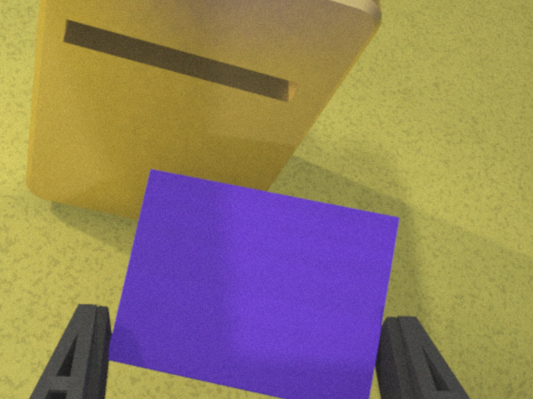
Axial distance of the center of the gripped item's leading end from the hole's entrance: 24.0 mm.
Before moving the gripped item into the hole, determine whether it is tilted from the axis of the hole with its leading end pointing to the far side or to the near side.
near side
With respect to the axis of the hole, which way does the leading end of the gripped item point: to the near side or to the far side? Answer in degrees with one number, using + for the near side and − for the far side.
+19
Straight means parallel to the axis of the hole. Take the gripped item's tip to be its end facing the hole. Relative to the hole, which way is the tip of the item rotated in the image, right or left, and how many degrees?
Right, 8 degrees
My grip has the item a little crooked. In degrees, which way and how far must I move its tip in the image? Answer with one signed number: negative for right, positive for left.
8°
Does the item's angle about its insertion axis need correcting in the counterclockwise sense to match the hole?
No.
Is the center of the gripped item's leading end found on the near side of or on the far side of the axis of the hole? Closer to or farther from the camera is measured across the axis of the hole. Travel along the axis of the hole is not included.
far side
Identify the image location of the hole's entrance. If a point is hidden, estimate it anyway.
(183, 63)
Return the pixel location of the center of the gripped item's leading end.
(271, 196)
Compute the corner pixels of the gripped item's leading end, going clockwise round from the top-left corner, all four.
(150, 168), (399, 217), (391, 223), (152, 177)
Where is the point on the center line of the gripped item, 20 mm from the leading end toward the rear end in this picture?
(250, 302)
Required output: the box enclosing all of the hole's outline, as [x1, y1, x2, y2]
[63, 18, 300, 102]
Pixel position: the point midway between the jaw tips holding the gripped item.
(244, 324)
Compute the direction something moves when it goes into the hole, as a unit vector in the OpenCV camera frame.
[0.09, -0.88, 0.47]
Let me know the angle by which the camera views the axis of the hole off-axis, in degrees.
42
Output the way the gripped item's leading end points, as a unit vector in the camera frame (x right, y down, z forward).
[0.21, -0.97, 0.15]
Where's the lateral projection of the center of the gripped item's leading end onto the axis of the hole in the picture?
(172, 161)
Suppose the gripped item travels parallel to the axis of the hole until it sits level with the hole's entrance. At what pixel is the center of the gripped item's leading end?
(272, 99)
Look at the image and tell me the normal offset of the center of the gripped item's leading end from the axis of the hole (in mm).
19.7
